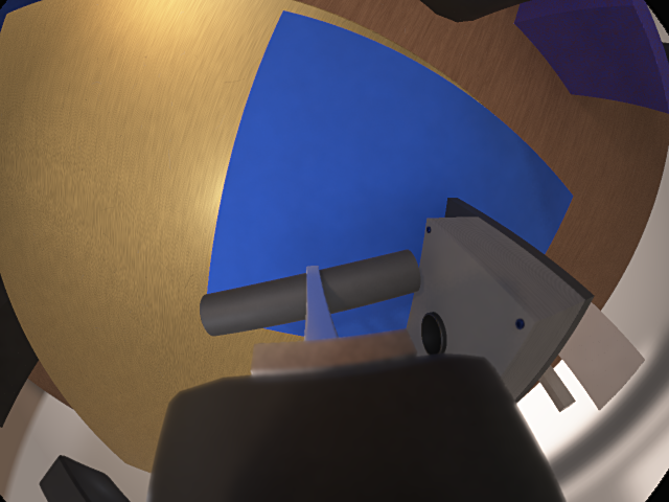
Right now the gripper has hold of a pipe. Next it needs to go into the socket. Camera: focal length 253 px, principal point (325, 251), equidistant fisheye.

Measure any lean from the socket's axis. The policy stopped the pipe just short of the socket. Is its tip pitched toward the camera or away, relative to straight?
Its tip is pitched toward the camera.

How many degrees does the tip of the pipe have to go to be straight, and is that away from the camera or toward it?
3.6°, away from the camera

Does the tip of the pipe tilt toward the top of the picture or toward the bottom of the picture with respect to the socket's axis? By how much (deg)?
up, 7.6°

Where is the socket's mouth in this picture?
(430, 335)

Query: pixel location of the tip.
(411, 270)

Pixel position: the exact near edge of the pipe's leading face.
(418, 266)

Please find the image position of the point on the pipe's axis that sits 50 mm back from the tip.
(333, 289)

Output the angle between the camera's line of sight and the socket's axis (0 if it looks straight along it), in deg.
64.2°

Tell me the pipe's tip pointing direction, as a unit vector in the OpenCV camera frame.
[0.97, -0.22, 0.05]

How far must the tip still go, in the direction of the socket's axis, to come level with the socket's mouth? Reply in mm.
9 mm

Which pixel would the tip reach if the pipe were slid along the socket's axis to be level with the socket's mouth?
(424, 269)

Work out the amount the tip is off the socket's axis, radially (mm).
43 mm
